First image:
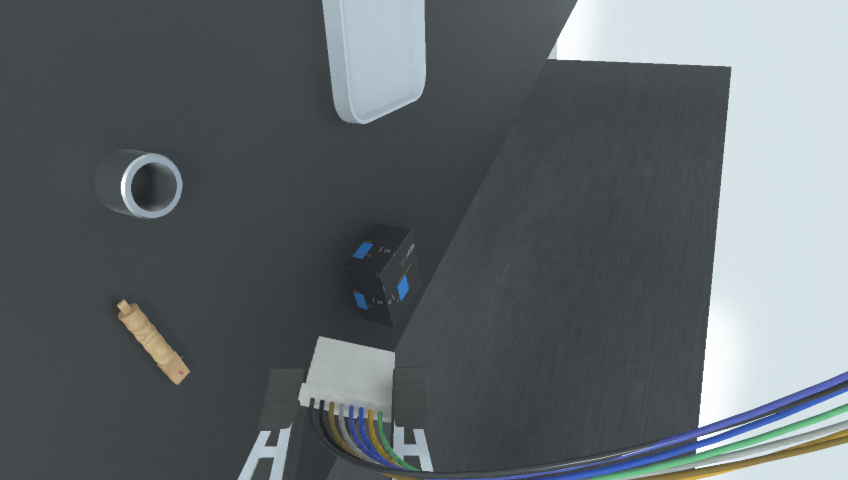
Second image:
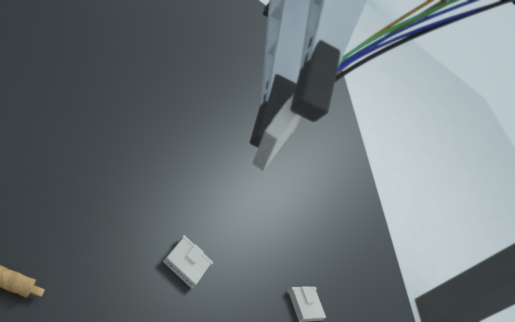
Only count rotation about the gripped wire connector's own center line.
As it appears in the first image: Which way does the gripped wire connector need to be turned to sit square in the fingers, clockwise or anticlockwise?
anticlockwise
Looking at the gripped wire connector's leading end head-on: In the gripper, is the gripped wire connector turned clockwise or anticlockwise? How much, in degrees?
16.2 degrees anticlockwise
